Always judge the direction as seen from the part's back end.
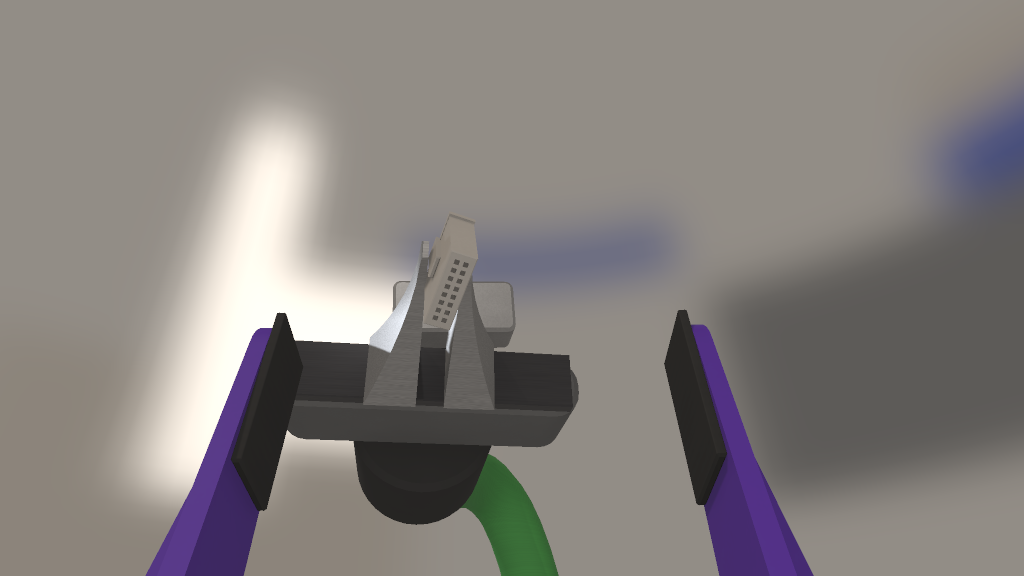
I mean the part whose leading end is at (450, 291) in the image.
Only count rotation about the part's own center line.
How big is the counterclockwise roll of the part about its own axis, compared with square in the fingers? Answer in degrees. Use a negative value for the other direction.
14
